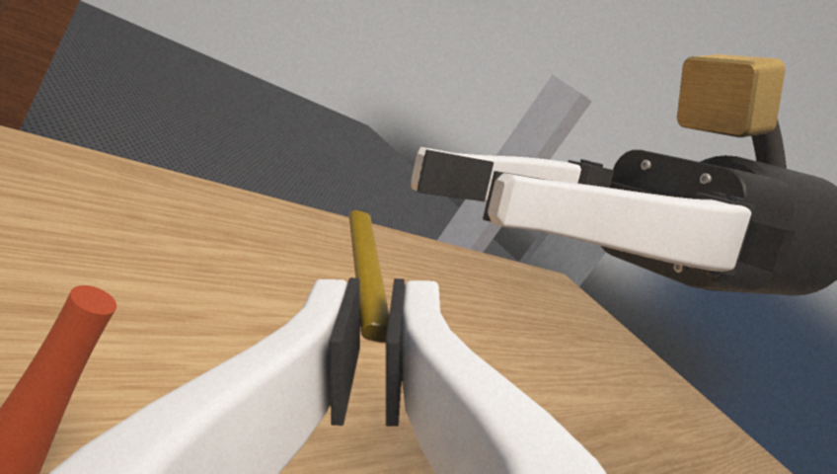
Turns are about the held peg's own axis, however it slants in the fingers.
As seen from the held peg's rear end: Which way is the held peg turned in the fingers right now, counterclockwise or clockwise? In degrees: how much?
Clockwise, 18 degrees
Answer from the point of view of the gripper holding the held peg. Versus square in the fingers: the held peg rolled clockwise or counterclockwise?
Clockwise
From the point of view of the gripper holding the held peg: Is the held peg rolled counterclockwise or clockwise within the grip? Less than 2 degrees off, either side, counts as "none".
Clockwise
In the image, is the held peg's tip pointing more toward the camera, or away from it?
Away
